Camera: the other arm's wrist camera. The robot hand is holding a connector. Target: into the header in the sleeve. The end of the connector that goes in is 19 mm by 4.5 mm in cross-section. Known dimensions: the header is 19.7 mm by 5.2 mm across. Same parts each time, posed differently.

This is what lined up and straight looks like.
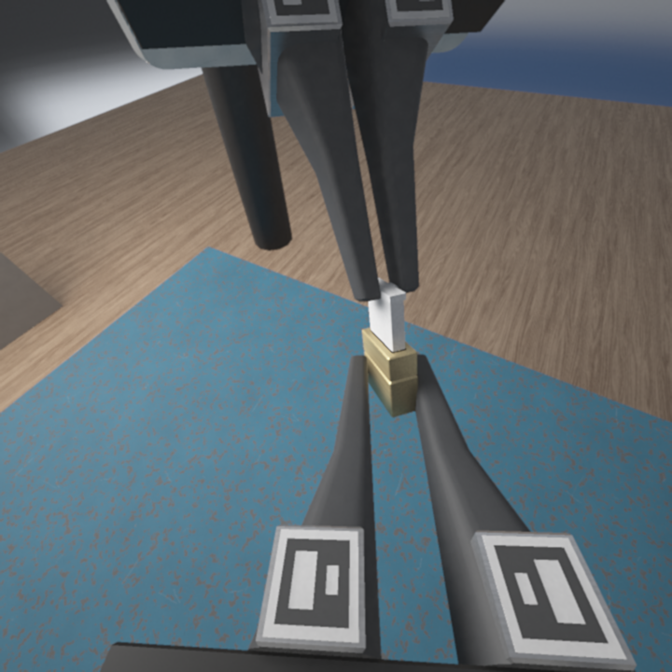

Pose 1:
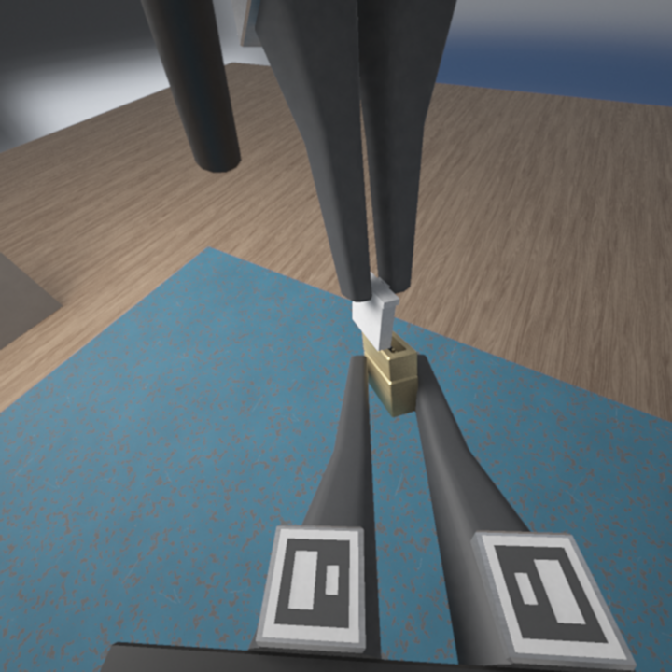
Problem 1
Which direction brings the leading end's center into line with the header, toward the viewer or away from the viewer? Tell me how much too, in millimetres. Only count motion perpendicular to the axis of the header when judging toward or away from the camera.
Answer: 1.5 mm away
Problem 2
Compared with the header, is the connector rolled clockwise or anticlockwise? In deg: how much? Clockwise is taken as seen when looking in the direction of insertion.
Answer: 6° anticlockwise
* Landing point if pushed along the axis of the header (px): (371, 342)

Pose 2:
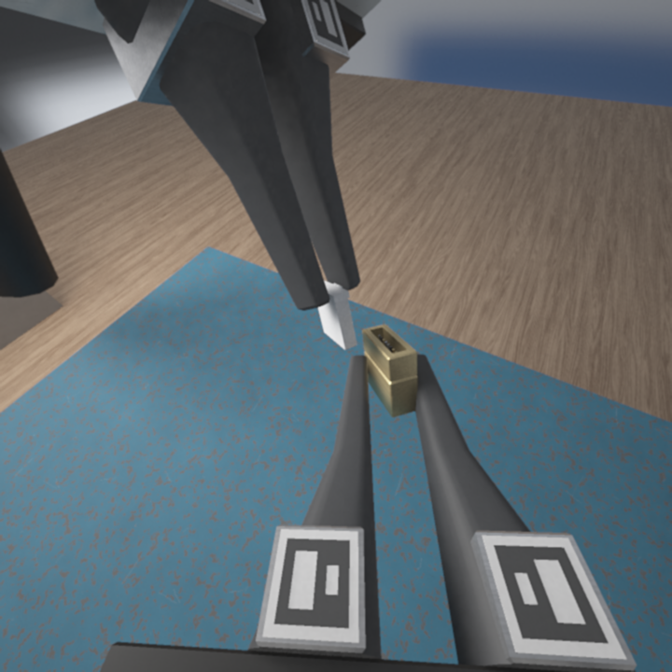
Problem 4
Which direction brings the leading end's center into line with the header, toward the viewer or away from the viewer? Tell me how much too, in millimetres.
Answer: 1.6 mm toward
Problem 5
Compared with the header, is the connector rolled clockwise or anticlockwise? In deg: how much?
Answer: 8° anticlockwise
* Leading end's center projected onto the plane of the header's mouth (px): (340, 341)

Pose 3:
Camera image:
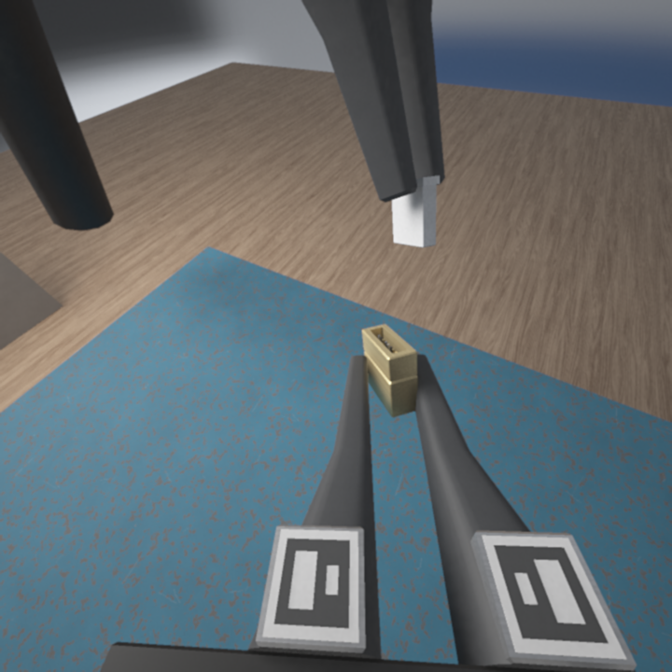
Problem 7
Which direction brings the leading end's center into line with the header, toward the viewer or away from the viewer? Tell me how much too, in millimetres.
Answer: 11.7 mm toward
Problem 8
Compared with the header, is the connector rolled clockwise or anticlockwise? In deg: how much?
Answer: 2° anticlockwise
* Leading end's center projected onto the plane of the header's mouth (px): (414, 323)

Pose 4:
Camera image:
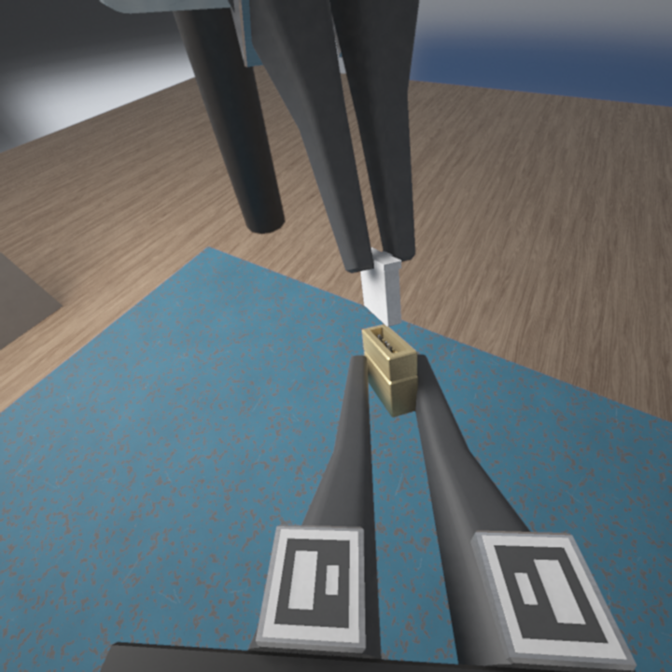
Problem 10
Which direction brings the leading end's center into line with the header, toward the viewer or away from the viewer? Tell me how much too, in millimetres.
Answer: 3.2 mm away
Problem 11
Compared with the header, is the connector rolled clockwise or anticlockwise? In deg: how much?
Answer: 1° anticlockwise
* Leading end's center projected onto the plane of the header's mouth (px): (383, 343)

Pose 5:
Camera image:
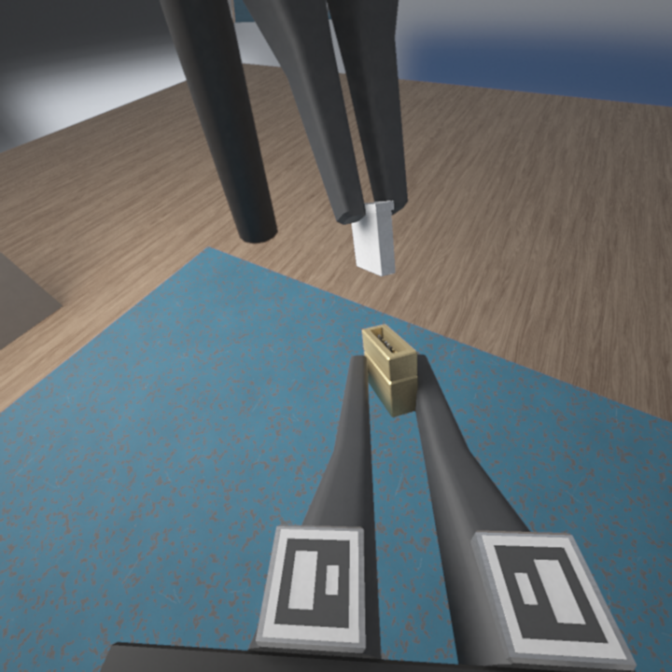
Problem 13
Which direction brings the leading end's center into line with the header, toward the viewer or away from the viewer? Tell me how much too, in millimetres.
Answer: 0.5 mm away
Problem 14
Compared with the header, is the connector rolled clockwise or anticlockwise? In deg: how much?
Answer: 2° anticlockwise
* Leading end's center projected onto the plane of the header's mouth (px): (380, 340)

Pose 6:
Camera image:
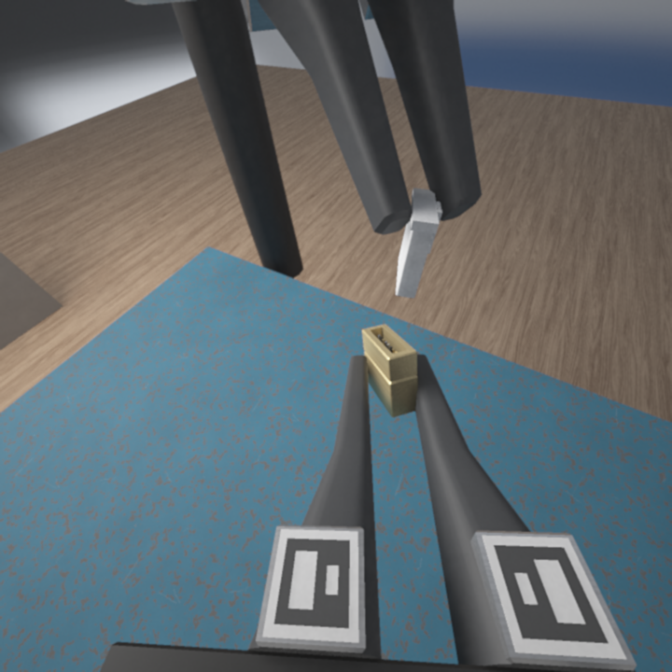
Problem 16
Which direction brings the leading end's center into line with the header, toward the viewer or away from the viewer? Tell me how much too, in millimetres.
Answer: 13.5 mm away
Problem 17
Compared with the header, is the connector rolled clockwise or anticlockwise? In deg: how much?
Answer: 27° clockwise
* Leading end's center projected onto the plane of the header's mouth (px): (408, 358)

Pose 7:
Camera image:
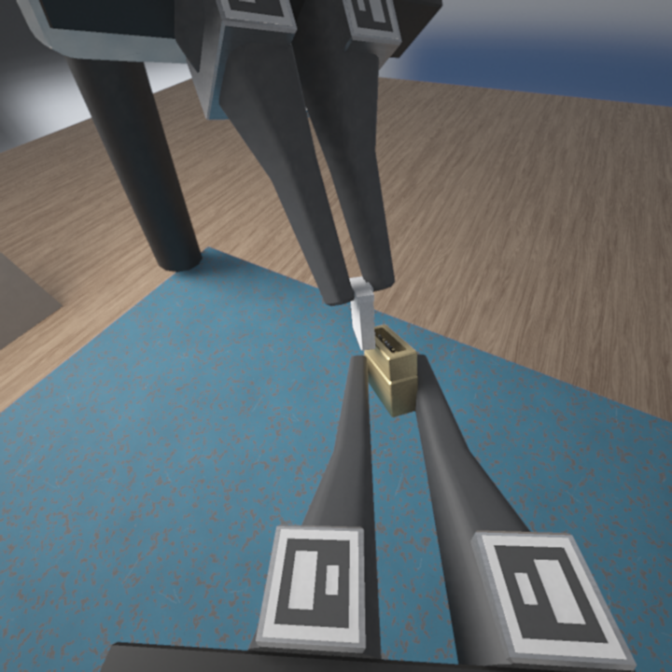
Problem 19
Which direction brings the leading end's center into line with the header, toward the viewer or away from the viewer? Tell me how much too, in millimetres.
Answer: 1.7 mm toward
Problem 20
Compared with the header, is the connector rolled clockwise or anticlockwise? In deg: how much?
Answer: 10° clockwise
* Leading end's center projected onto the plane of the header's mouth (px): (363, 338)
